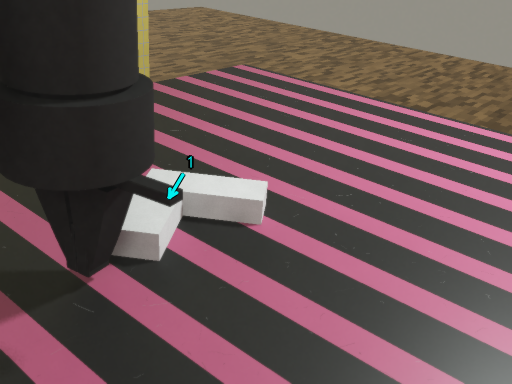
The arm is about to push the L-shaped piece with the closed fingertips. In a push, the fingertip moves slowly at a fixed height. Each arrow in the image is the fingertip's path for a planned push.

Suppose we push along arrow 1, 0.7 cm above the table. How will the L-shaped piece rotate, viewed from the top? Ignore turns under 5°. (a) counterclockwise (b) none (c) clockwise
a
